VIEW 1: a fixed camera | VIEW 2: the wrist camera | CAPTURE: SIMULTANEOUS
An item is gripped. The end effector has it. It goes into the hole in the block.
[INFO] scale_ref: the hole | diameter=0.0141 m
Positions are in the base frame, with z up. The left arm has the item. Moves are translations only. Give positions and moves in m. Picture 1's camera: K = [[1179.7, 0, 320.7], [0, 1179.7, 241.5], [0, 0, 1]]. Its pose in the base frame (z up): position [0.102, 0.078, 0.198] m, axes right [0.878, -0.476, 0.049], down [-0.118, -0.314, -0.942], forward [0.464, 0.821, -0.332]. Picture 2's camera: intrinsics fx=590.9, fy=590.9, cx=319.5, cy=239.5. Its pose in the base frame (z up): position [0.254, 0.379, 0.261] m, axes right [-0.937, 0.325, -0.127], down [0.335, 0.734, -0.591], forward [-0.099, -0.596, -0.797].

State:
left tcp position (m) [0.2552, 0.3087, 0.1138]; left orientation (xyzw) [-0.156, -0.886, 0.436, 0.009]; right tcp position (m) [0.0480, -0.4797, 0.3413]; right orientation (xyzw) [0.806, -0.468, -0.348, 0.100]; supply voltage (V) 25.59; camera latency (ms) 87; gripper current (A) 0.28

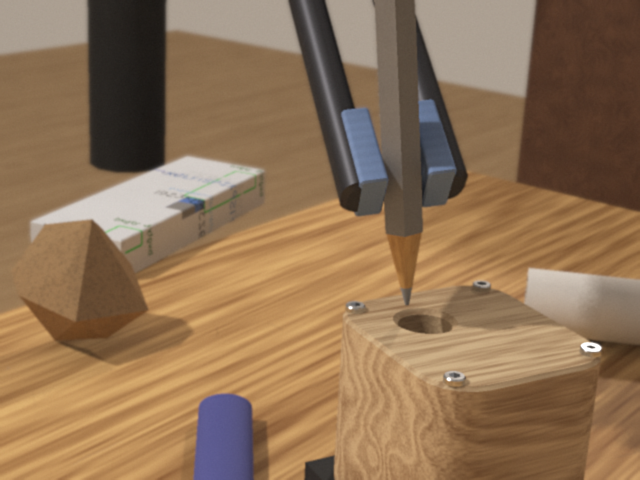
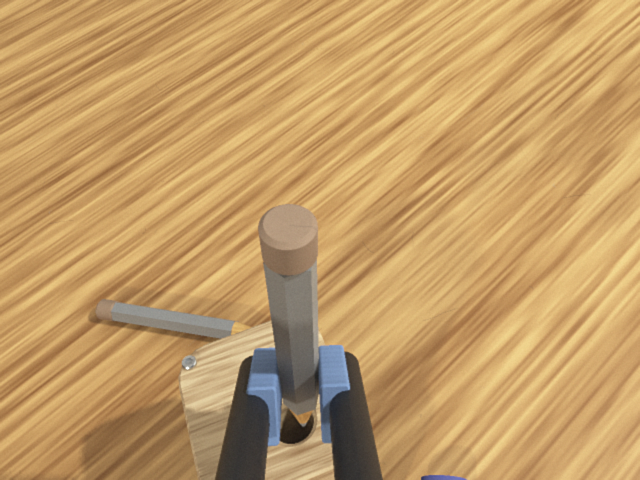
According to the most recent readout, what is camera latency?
87 ms
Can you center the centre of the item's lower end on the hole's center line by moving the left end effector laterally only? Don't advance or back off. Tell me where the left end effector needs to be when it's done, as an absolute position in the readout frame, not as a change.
[0.2584, 0.3046, 0.1138]
